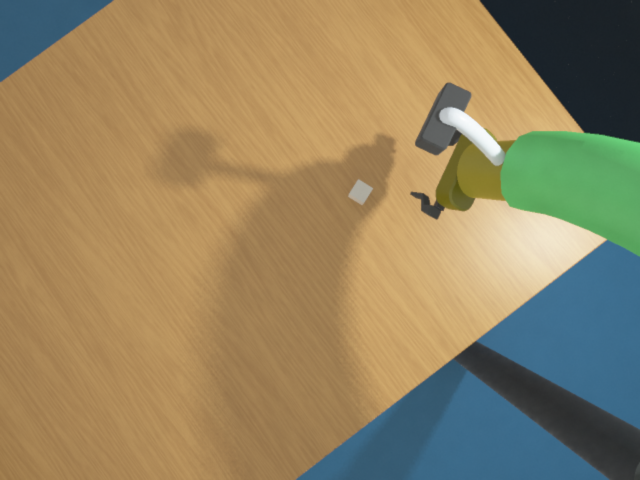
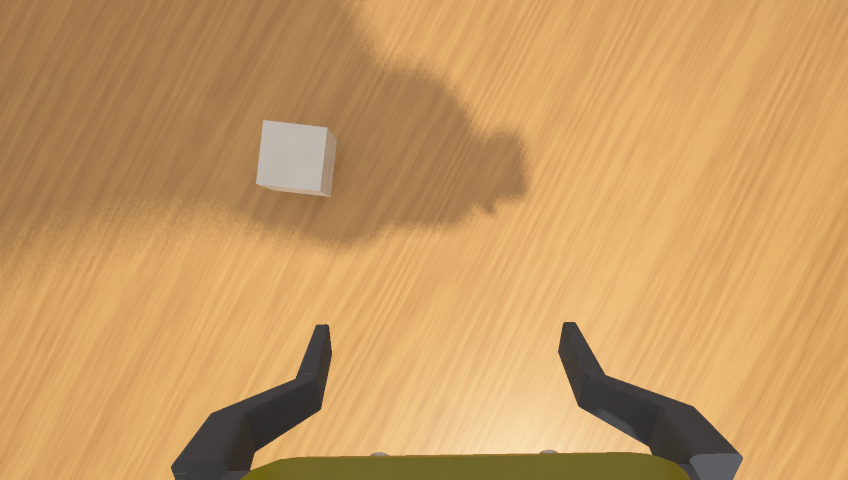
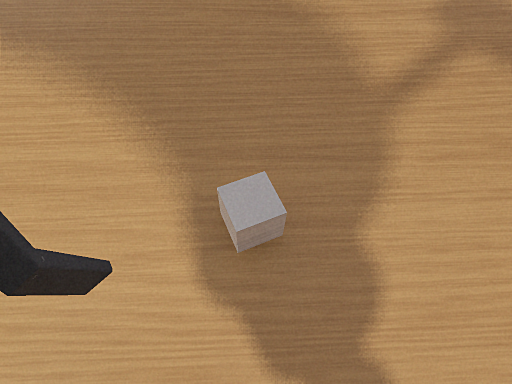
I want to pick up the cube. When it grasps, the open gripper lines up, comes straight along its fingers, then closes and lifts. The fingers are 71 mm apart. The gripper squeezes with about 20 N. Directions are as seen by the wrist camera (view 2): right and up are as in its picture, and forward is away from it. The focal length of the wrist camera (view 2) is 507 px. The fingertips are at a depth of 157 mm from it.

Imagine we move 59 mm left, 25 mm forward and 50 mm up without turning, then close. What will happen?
The fingers miss it, and close on air.
